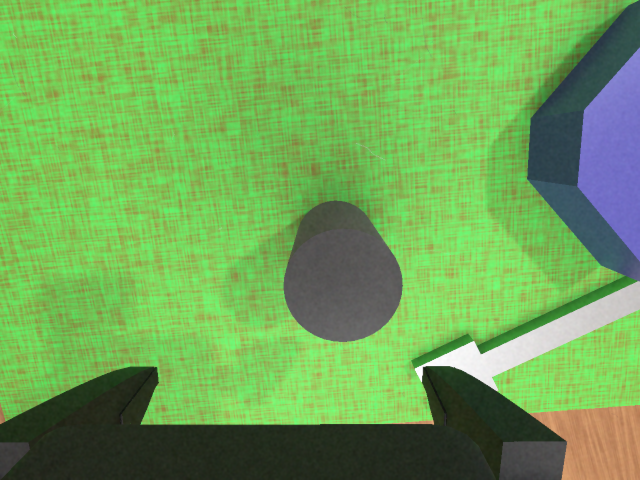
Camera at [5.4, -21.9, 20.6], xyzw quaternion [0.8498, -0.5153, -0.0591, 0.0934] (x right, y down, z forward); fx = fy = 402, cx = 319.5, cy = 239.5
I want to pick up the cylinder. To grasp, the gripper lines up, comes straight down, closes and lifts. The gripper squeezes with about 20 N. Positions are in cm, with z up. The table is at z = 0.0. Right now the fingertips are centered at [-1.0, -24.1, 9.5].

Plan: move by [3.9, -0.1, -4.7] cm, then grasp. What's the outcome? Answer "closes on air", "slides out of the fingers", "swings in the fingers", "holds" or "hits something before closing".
holds

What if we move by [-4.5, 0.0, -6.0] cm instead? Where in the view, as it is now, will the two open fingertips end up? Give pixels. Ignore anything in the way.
[172, 380] and [343, 380]

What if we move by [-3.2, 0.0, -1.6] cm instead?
[142, 420] and [366, 420]
